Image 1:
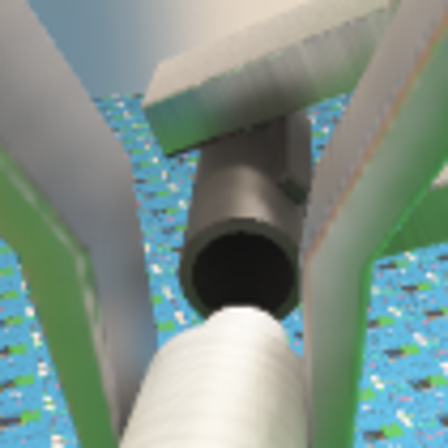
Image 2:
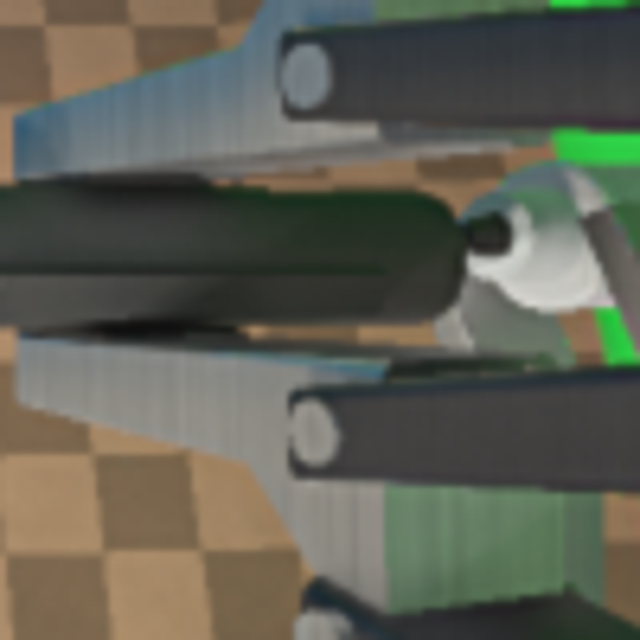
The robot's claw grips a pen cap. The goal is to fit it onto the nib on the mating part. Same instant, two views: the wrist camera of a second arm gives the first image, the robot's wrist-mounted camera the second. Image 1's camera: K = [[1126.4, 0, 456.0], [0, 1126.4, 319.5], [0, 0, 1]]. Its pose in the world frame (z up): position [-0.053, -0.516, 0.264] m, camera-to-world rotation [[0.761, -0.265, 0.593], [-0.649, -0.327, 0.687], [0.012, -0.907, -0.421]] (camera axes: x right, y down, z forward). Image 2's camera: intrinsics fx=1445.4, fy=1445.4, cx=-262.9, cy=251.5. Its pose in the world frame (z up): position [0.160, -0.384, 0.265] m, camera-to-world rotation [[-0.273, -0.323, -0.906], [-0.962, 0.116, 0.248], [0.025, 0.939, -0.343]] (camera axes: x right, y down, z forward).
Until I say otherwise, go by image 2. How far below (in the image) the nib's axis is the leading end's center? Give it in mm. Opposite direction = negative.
2

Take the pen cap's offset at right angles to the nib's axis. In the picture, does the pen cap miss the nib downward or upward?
It misses downward in the picture.

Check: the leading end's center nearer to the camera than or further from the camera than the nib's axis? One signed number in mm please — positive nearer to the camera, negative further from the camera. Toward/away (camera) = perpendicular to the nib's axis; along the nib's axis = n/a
-1

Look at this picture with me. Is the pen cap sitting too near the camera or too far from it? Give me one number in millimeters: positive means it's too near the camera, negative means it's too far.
-1 mm

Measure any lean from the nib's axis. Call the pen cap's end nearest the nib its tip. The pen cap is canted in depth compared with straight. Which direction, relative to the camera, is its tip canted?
Toward the camera

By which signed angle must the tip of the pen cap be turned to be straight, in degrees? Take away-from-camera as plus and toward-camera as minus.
+7°
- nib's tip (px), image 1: x=251, y=317
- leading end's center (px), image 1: x=243, y=277
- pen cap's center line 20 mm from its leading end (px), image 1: x=248, y=204
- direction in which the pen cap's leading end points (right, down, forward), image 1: [0.13, 0.49, -0.86]
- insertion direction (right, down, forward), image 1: [0.02, 0.54, -0.84]
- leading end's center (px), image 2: x=417, y=257
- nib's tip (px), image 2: x=459, y=236
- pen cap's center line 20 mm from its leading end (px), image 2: x=256, y=257
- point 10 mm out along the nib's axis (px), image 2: x=392, y=237
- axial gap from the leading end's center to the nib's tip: 5 mm
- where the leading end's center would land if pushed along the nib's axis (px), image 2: x=453, y=257
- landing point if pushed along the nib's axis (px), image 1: x=236, y=303

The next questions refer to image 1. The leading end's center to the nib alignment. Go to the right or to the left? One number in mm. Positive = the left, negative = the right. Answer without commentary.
-2

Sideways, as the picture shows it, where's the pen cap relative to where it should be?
Too far left
